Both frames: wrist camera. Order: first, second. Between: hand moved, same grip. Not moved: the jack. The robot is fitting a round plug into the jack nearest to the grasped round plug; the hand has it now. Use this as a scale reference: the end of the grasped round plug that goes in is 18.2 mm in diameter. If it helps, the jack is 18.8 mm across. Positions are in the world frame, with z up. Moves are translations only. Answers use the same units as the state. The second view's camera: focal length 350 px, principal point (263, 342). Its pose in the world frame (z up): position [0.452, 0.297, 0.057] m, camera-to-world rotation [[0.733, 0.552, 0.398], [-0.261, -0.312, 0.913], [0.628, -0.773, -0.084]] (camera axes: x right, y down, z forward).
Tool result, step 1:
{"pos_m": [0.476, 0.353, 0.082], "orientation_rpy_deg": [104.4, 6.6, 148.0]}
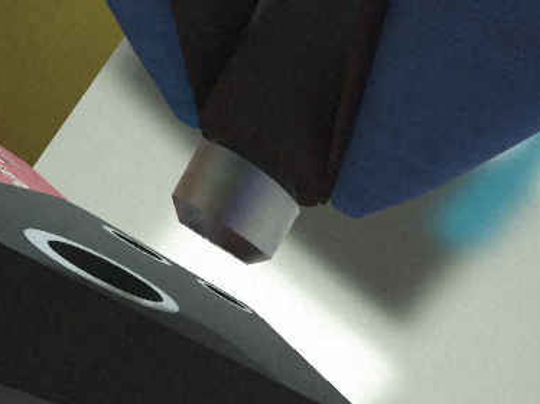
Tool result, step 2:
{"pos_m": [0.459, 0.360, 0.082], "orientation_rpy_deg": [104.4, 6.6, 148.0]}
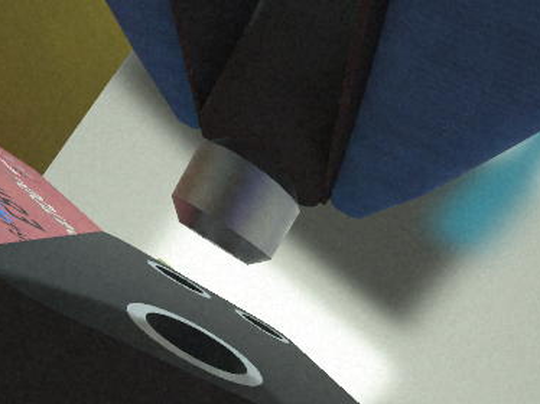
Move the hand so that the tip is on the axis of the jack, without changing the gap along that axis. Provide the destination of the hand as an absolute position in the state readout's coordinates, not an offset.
[0.464, 0.357, 0.083]

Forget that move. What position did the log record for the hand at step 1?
[0.476, 0.353, 0.082]
